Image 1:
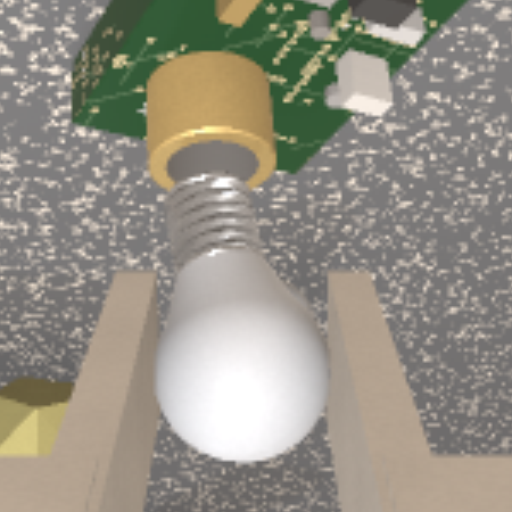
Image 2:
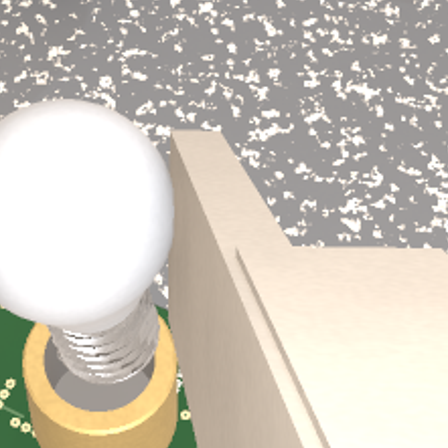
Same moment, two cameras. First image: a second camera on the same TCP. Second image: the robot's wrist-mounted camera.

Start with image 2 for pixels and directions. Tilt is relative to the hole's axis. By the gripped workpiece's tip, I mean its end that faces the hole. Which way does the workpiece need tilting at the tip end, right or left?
Left
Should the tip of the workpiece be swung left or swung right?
It should be swung left.
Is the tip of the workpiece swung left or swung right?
It's swung right.
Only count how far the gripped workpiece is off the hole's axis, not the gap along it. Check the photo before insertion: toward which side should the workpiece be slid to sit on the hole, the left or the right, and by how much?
The left, 1 mm
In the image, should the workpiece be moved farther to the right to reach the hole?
No
